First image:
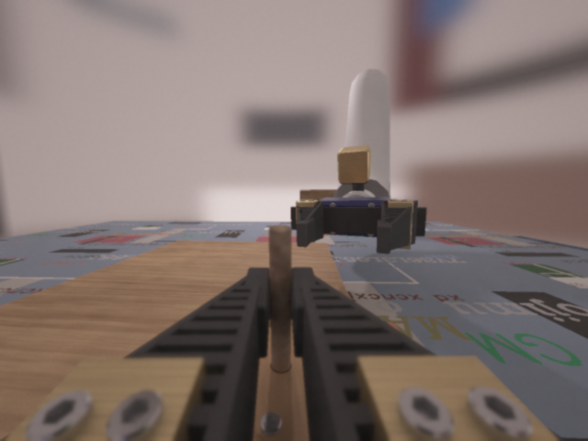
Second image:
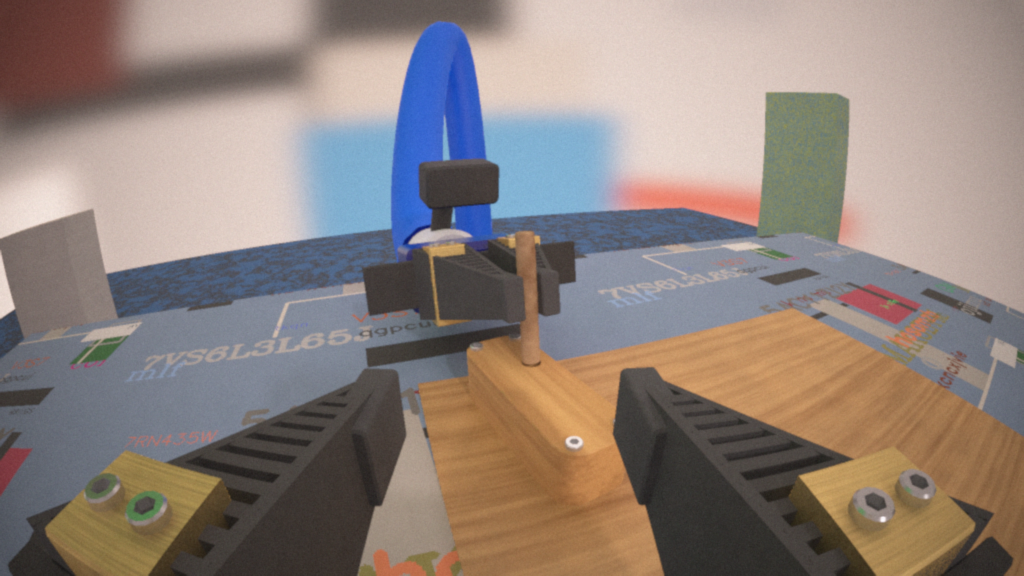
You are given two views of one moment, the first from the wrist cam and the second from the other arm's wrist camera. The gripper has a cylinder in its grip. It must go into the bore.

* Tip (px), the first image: (280, 364)
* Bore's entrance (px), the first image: (280, 365)
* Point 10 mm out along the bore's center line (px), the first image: (280, 340)
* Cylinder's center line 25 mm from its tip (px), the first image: (280, 304)
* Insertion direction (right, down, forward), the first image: [0.00, 0.99, 0.12]
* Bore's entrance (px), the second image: (531, 362)
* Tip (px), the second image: (531, 361)
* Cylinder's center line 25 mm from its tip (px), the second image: (528, 302)
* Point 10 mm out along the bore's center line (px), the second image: (531, 340)
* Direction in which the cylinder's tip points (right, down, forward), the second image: [0.06, 0.97, 0.23]
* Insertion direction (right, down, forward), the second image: [0.01, 0.94, 0.34]
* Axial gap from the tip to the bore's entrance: 0 mm
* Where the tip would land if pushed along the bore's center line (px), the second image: (531, 362)
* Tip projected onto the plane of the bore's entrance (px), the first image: (280, 365)
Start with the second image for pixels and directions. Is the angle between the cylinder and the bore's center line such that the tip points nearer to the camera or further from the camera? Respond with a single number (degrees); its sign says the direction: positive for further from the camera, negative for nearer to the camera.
-6
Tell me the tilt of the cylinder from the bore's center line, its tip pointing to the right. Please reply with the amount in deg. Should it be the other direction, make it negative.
+3
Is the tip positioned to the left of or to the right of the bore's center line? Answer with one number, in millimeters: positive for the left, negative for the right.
0
